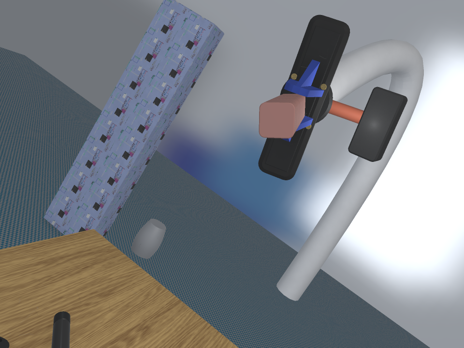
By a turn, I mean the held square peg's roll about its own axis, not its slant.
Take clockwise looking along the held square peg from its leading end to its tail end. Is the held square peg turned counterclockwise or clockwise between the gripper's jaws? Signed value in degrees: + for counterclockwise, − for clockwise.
18.5
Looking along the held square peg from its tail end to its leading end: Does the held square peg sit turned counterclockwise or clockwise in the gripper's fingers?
Clockwise
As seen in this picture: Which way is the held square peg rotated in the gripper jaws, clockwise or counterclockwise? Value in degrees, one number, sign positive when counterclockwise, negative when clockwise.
18.5
